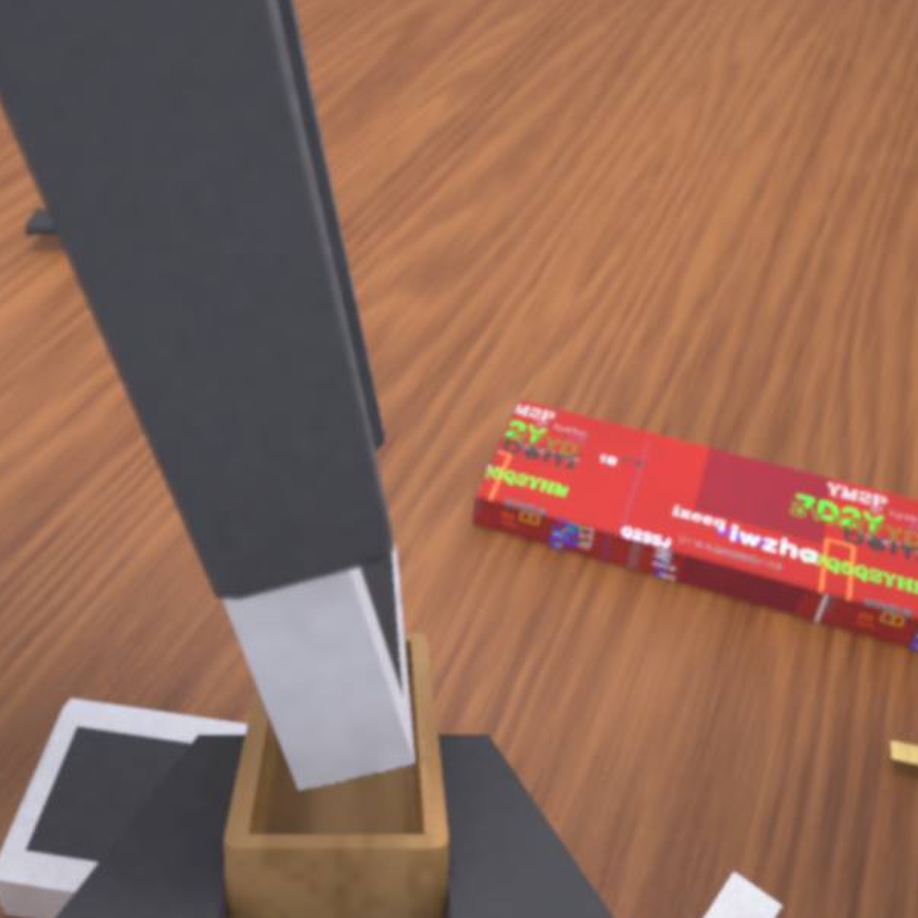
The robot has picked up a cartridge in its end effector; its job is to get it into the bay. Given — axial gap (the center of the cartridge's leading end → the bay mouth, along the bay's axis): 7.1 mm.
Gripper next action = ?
Tilt the cartridge's tail end 15.7 degrees to the right and 12.2 degrees further from the camera, pivoting on its leading end. Then guide it straight in.
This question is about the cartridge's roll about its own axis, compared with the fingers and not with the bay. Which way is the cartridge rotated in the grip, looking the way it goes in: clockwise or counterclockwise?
clockwise
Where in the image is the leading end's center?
(356, 663)
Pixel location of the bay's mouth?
(342, 722)
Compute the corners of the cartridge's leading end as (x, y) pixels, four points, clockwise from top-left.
(319, 583), (390, 566), (404, 766), (314, 787)
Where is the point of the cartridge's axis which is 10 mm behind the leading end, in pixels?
(334, 599)
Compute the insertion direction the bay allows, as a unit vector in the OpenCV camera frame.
[0.00, 0.97, 0.22]
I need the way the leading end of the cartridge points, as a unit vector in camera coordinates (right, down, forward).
[0.26, 0.87, 0.42]
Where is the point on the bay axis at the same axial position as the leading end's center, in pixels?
(342, 669)
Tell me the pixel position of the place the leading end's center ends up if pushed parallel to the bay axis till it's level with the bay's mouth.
(356, 716)
